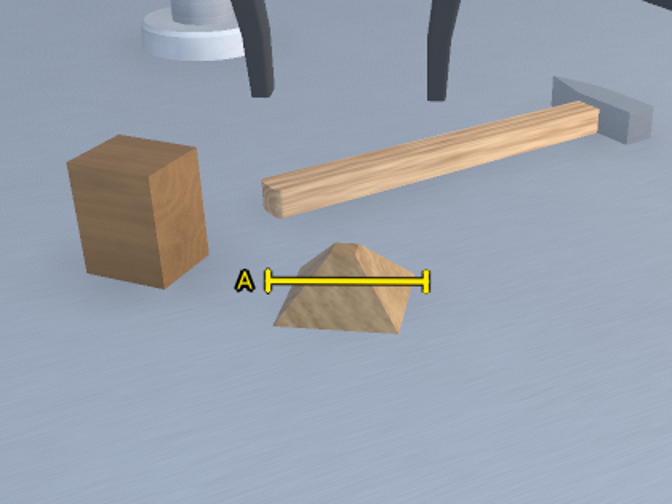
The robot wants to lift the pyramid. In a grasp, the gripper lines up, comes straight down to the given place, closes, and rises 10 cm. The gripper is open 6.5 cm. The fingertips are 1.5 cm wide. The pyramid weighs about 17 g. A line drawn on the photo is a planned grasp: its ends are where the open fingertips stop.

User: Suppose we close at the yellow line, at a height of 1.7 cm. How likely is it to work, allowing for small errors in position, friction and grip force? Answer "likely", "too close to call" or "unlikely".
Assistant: unlikely
